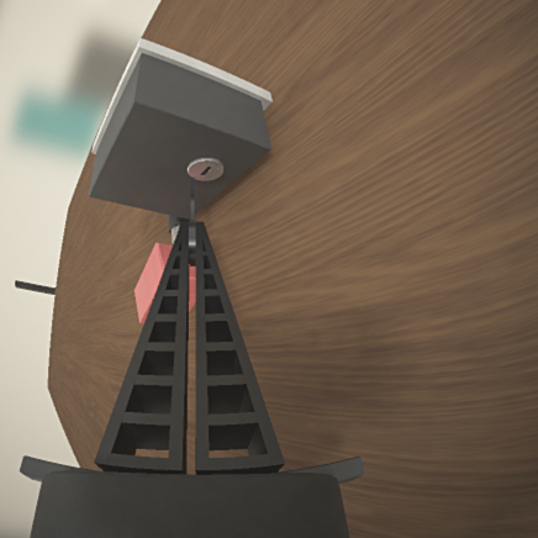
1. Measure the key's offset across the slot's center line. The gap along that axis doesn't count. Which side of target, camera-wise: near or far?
Far.
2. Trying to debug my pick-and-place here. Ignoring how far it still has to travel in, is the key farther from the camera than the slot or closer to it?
Farther
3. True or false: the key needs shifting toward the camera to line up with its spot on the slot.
True
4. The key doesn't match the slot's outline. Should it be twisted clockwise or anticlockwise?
clockwise
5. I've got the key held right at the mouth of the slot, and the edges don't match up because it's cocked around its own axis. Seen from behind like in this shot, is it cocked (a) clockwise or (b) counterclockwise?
b
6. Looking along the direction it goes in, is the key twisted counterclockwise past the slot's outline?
Yes.
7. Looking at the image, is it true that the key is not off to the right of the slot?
Yes
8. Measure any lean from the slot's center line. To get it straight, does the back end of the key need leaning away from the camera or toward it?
Away from the camera
